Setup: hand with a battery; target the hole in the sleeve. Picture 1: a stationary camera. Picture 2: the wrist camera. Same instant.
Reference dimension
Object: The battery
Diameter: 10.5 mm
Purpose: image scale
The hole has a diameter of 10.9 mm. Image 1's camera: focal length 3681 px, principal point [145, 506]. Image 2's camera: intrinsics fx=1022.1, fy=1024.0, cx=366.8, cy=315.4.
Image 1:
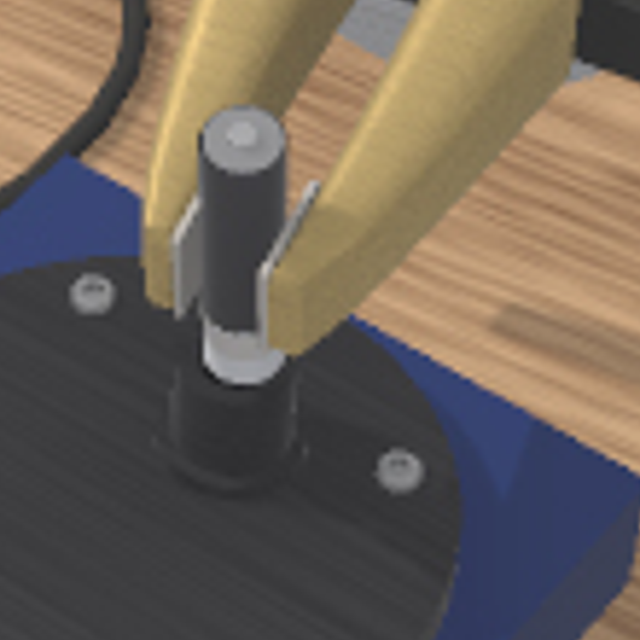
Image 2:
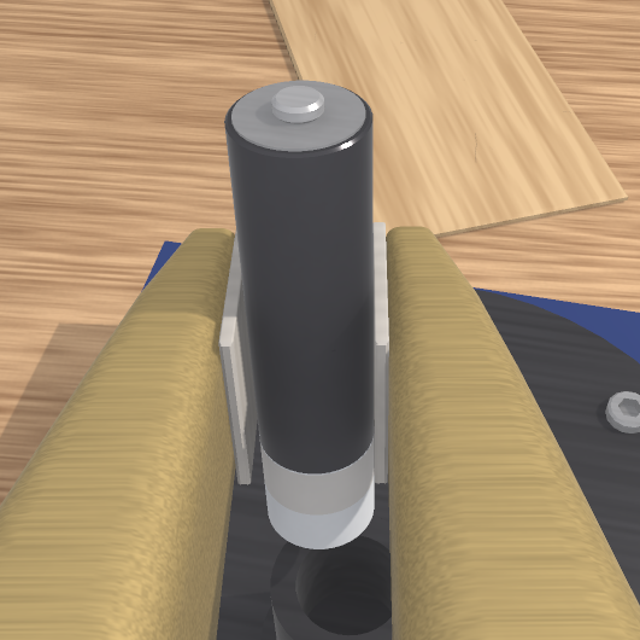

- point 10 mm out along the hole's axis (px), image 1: [240, 303]
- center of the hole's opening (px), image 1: [237, 356]
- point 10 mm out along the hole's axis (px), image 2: [349, 535]
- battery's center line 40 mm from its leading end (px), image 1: [243, 160]
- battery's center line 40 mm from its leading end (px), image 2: [301, 161]

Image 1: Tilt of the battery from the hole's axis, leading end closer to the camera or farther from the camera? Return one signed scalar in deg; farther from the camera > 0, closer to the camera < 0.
8
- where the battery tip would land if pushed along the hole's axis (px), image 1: [242, 388]

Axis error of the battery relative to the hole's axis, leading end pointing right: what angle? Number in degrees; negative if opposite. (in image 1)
2
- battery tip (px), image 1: [244, 351]
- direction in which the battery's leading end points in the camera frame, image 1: [0.03, 0.52, 0.85]
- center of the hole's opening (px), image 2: [349, 583]

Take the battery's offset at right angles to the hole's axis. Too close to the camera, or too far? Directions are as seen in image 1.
Too close.

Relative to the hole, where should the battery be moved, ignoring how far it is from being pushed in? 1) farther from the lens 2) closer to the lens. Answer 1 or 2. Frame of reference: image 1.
1
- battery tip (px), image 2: [321, 507]
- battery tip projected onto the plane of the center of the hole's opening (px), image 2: [322, 542]
